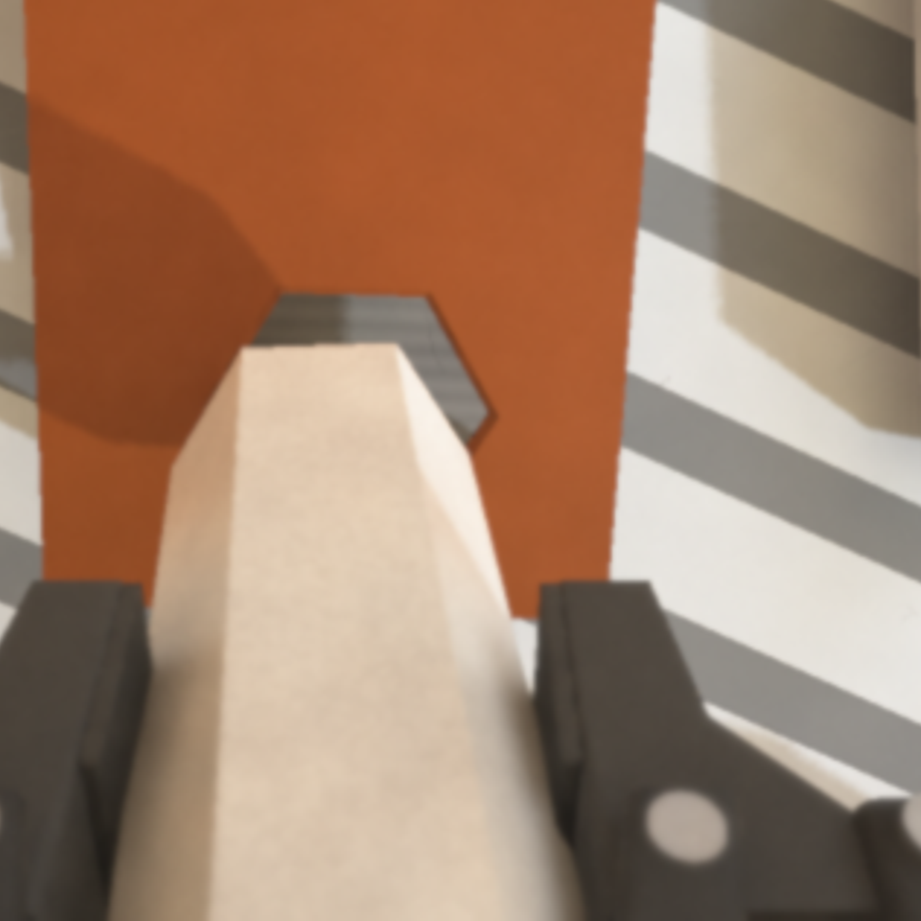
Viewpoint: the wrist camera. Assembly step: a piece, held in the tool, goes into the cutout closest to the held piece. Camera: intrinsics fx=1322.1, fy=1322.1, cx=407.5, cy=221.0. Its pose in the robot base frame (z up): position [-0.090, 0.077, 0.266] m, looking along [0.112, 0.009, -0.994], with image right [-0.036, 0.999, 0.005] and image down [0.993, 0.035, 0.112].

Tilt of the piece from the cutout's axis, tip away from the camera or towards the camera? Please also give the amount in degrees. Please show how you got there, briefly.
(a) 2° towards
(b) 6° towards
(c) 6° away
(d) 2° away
Tip at [321, 456]
50 mm back along its center line: [343, 838]
If it were straight, that would be at [273, 767]
The difference has a component of 68.4 px away from the camera
At about 12.86 px/mm, that's 68.4 / 12.86 = 5.3 mm
Its tail end leans asin(5.3 / 50) = 6° that way, so its tip points towards the camera
=> b

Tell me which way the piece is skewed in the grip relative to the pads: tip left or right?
left

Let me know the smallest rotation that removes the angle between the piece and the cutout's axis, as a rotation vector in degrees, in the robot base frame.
[5, -7, -1]

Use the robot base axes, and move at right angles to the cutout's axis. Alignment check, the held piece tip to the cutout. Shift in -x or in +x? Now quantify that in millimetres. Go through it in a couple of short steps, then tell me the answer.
Move right ≈ 2.5 mm, along [0.10, 1.00, -0.01]
Move away from the camera ≈ -0.7 mm, along [0.99, -0.10, -0.13]
x: 2.5 × 0.1 + -0.7 × 0.99 = -0.4 mm
=> -x, 0.4 mm

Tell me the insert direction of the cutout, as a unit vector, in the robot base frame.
[-0.13, 0.00, -0.99]

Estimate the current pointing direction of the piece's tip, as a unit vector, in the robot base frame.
[-0.24, -0.10, -0.96]

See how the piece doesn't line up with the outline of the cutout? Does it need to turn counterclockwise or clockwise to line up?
clockwise

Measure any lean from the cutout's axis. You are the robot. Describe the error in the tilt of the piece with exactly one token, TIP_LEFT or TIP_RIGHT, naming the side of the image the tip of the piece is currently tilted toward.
TIP_LEFT

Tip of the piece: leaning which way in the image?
Left

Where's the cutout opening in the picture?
[350, 412]

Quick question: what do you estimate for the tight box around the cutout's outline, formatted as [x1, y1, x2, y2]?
[219, 295, 481, 524]

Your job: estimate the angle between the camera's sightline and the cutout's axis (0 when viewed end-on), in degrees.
22°

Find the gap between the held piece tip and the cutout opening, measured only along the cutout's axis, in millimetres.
10.9 mm

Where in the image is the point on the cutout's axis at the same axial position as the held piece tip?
[345, 452]

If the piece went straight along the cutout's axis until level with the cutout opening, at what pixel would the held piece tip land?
[327, 415]
